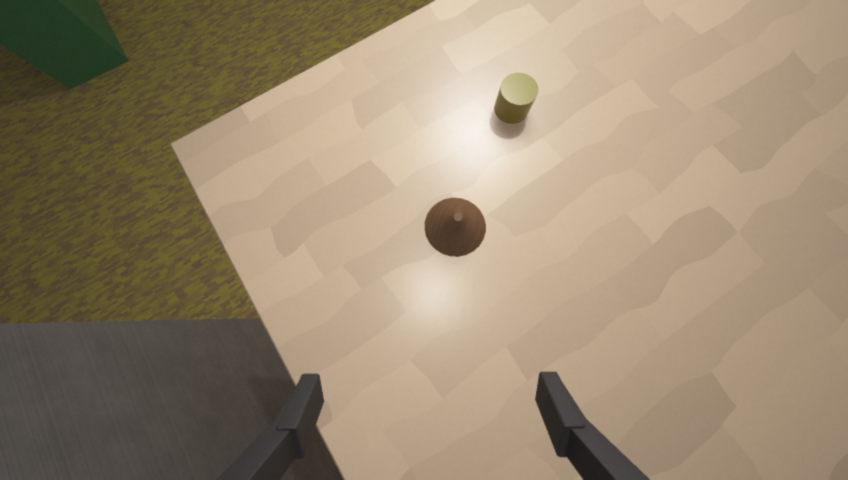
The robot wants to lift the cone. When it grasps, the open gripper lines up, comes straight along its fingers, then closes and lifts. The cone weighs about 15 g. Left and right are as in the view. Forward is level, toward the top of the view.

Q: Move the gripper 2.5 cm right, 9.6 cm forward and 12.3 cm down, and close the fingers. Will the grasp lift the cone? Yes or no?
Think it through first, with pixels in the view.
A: Open fingertips: (408, 232) and (507, 231)
Their height above the table: 1.2 cm
Way in: clear.
The fingers overlap it by 0.9 cm from their tips.
They meet a corner or a slope.
That's too steep for friction to hold.
Answer: No
